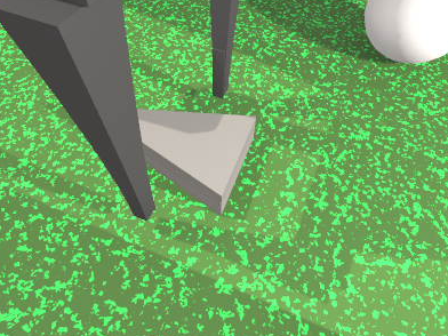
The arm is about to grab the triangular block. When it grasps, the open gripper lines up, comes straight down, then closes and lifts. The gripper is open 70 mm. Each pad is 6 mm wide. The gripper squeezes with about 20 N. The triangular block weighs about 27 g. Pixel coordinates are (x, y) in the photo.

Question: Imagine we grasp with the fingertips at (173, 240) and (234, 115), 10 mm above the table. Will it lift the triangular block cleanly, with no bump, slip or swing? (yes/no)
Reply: yes
